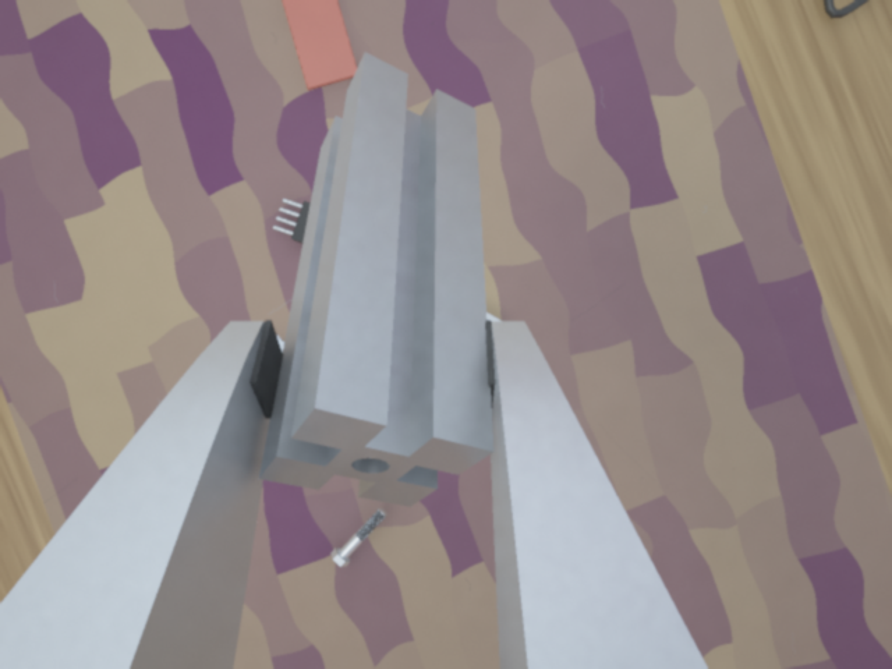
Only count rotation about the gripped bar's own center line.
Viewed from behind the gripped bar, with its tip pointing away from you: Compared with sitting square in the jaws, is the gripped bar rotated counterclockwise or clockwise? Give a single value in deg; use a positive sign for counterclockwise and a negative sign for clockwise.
-29.3

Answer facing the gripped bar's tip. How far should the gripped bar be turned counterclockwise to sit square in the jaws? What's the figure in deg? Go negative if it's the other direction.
-29.3

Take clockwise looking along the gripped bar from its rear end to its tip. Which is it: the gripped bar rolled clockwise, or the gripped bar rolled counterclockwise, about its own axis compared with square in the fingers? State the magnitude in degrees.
clockwise, 29.3°

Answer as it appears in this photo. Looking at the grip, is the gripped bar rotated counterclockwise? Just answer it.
no

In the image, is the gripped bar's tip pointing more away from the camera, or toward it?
away
